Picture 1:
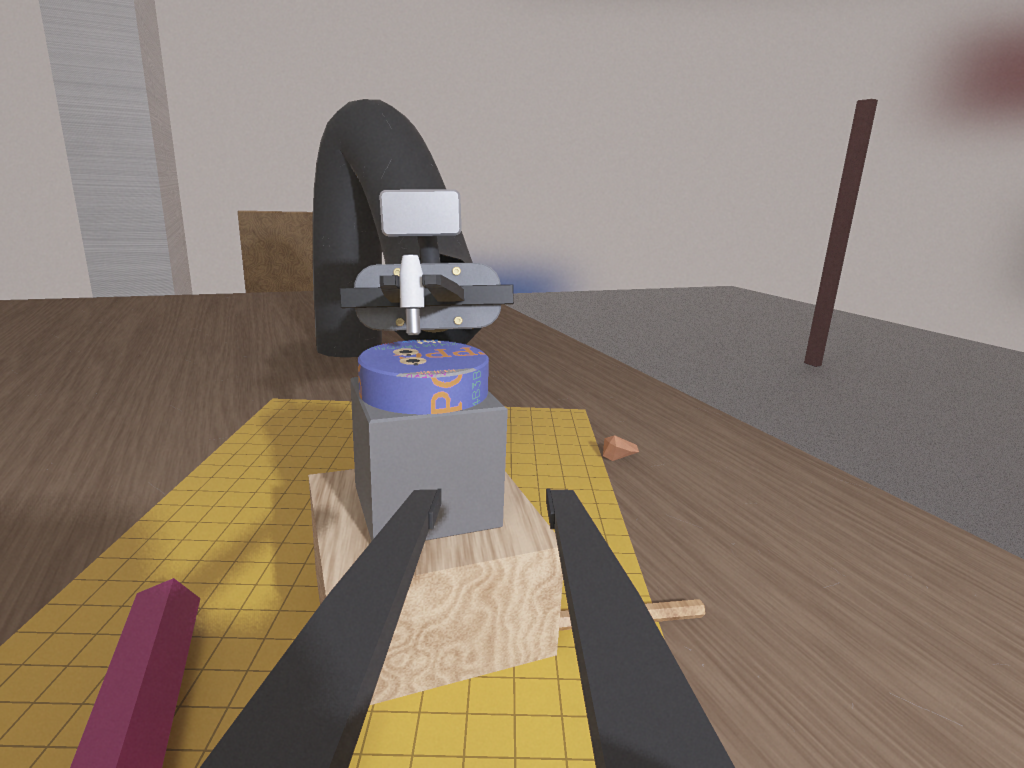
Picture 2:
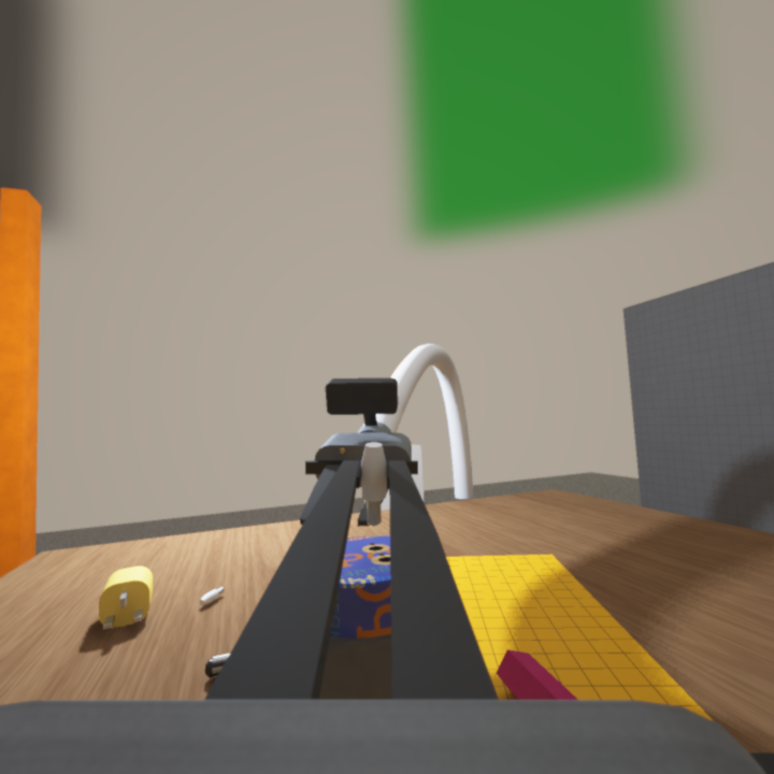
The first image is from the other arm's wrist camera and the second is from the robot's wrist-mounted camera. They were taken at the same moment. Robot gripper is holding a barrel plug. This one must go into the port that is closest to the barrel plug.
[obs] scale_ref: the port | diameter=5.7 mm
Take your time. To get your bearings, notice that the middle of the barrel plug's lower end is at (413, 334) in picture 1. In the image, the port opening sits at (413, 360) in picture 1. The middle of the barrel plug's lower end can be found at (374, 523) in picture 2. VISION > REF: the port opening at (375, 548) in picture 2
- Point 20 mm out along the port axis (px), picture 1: (412, 311)
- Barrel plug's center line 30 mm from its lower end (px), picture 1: (410, 258)
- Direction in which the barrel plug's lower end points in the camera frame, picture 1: [0.03, 1.00, 0.09]
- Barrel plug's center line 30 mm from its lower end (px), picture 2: (373, 447)
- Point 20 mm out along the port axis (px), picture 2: (373, 495)
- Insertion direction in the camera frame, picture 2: [0.05, 1.00, -0.08]
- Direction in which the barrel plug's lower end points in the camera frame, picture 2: [0.00, 0.99, 0.15]
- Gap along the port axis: 10.1 mm
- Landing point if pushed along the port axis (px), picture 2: (375, 550)
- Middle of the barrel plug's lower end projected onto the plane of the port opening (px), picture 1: (413, 358)
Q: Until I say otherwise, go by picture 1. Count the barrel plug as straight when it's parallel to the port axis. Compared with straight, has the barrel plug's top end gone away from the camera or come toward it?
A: Away
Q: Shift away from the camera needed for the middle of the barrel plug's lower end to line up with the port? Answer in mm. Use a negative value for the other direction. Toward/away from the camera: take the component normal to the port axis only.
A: -2.8
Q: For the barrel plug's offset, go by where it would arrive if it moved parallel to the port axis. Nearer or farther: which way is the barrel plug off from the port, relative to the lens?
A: Farther
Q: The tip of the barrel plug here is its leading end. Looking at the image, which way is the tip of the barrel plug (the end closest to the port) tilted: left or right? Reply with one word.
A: right
